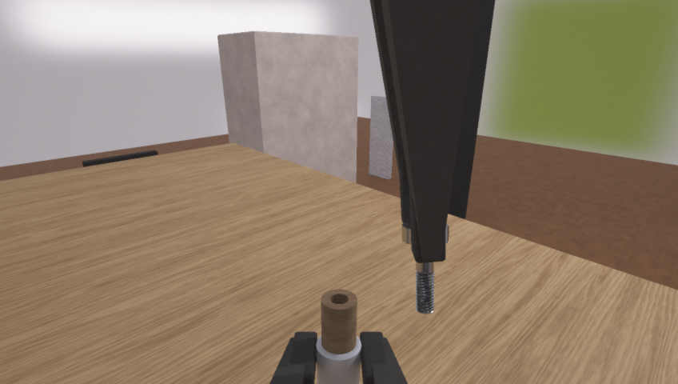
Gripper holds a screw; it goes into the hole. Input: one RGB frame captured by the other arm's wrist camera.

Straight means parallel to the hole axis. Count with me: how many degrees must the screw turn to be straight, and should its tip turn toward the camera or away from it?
7 degrees, away from the camera.
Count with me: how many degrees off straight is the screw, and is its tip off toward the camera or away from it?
7 degrees, toward the camera.
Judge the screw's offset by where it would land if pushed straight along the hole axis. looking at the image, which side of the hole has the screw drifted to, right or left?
right
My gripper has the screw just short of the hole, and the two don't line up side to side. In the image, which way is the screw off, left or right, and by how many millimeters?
Right, 23.9 mm
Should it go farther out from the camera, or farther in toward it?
Farther out from the camera, 2.7 mm.
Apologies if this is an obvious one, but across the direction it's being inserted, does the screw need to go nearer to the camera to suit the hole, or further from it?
further
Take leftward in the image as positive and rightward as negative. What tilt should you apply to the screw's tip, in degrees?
4°
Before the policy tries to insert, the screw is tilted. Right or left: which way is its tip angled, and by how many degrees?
Right, 4 degrees
